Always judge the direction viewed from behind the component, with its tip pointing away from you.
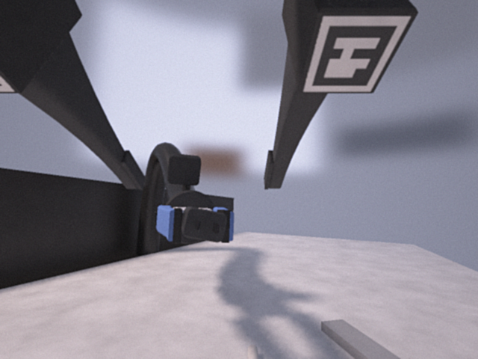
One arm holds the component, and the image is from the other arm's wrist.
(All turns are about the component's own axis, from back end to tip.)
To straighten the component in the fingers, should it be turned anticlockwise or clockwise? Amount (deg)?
Clockwise, 10 degrees
